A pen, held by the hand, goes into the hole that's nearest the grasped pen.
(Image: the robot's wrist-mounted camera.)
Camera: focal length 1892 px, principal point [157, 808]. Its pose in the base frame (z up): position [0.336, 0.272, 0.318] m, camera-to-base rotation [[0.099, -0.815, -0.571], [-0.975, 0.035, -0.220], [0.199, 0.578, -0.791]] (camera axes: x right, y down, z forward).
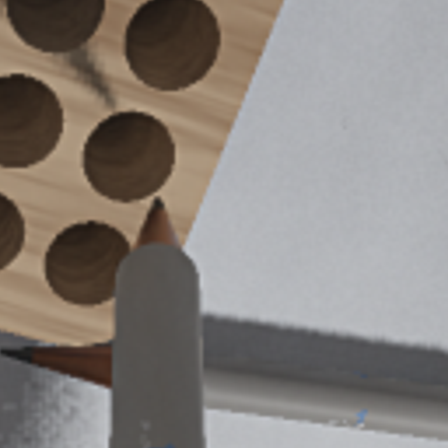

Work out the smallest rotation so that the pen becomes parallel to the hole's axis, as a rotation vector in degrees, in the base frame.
[9, 1, 1]
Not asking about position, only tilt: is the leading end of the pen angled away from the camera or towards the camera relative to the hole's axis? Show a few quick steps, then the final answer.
Leading end at [157, 199]
50 mm back along its center line: [157, 419]
If it were straight, that would be at [237, 417]
The difference has a component of 23.6 px towards the camera
At about 8.66 px/mm, that's 23.6 / 8.66 = 2.7 mm
Its back end leans asin(2.7 / 50) = 3° that way, so its leading end points away from the camera
So: away
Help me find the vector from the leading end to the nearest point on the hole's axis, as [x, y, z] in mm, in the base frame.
[1.1, 2.2, 0.1]
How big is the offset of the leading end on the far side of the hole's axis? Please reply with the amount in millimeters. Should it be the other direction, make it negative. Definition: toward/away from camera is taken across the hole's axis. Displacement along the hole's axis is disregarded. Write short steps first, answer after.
Leading end at [157, 199], hole at [129, 157]
Gap along the axis ≈ 9.2 mm
Pushed straight in, it lands at [145, 167]
Its miss has a component of 15.5 px away from the camera
Scale that way ≈ 7.82 px/mm
Offset = 15.5 / 7.82 = 2.0 mm
So: 2.0
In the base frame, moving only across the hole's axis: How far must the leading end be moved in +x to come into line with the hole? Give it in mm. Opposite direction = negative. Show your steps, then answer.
Move right ≈ -1.5 mm, along [0.43, -0.90, 0.07]
Move away from the camera ≈ -2.0 mm, along [-0.90, -0.43, -0.09]
x: -1.5 × 0.43 + -2.0 × -0.9 = 1.2 mm
So: 1.2
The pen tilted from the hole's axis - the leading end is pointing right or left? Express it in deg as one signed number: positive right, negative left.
9
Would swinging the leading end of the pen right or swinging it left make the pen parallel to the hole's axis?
left
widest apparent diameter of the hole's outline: 95 px
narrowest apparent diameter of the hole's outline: 89 px
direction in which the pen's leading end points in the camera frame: [0.00, -0.67, 0.74]
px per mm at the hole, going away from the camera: 7.9
